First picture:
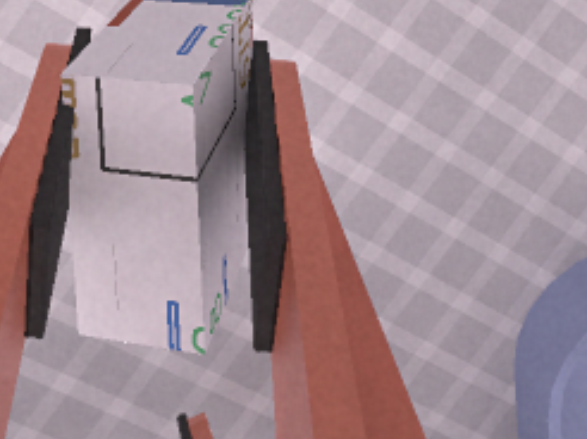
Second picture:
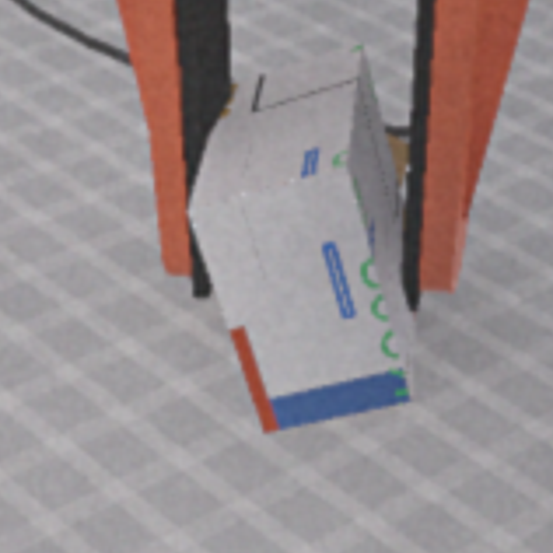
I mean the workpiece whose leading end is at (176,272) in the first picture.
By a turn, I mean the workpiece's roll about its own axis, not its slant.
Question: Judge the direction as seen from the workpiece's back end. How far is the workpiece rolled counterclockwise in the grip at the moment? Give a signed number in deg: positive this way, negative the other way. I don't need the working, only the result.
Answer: -17
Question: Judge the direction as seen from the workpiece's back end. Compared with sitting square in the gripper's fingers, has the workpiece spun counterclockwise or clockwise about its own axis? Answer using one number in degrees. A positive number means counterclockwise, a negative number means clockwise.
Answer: -17
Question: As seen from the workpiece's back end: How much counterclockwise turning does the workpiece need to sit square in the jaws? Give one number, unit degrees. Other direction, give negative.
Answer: +17
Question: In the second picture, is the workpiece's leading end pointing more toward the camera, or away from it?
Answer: Toward
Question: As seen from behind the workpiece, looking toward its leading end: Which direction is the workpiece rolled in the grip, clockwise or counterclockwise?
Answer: Clockwise
